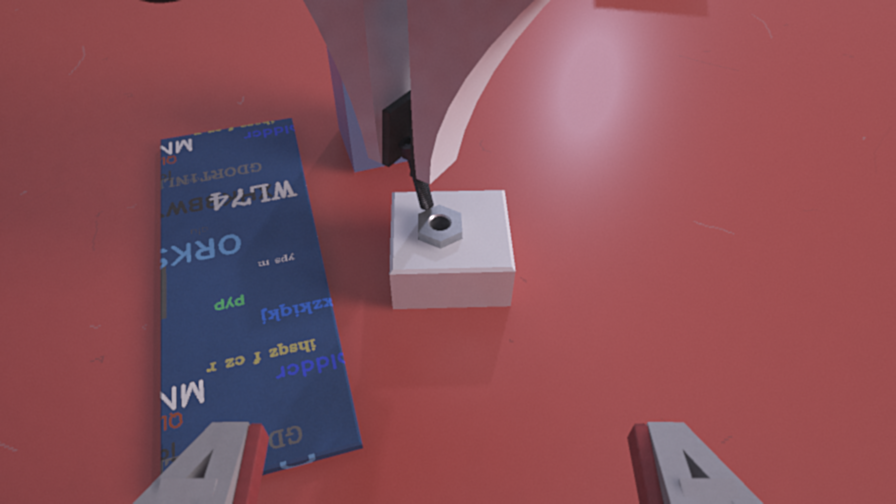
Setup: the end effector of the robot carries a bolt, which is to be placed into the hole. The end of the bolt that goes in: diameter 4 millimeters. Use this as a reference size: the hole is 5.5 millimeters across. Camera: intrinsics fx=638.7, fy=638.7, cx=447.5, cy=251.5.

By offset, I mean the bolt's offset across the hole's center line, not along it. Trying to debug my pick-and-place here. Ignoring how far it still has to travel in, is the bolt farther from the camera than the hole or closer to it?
Farther
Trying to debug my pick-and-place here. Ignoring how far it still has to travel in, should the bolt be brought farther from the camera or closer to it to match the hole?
Closer
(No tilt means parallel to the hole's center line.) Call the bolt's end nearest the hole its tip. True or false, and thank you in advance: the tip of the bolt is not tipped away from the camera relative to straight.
True
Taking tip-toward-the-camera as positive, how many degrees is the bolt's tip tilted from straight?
9 degrees
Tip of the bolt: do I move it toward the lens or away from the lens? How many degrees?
Away from the lens, 9°
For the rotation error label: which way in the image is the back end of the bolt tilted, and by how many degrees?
Left, 11°
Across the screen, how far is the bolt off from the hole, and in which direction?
3.4 mm to the left
